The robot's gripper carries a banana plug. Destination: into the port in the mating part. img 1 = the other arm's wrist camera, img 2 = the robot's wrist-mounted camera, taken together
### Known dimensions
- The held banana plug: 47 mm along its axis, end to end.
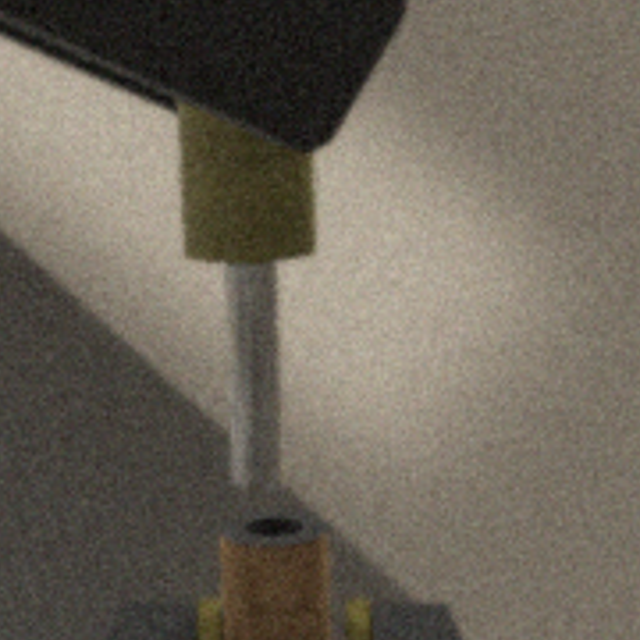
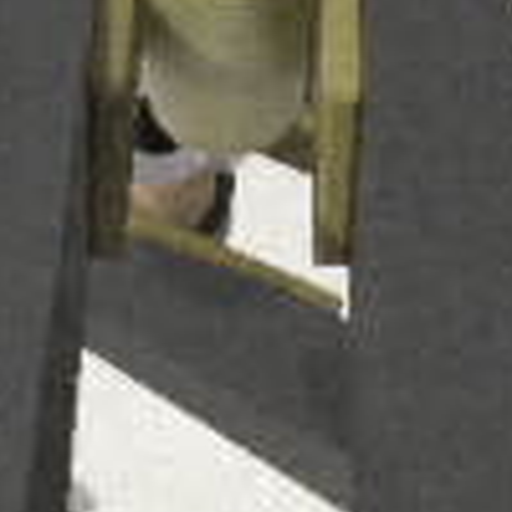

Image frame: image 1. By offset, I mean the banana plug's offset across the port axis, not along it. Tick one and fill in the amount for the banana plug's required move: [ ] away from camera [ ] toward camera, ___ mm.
Away from camera, 5 mm
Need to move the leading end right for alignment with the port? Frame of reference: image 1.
yes
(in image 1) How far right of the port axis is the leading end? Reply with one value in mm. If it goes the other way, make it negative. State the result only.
-1
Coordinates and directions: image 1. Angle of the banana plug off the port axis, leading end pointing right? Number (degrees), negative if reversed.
0
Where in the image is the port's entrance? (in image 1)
x=273, y=527
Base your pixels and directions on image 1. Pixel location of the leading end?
x=258, y=485
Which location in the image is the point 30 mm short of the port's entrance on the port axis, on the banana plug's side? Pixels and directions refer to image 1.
x=260, y=153
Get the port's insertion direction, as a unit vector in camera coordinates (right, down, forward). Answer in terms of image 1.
[0.03, 0.98, 0.19]
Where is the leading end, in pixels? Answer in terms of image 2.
x=222, y=144
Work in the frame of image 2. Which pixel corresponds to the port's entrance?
x=156, y=123
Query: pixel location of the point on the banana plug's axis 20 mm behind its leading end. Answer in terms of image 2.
x=225, y=69
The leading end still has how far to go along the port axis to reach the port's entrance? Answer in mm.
5 mm
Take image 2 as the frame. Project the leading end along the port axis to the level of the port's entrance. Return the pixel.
x=222, y=161
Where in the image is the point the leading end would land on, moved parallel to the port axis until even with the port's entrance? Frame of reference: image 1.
x=261, y=549
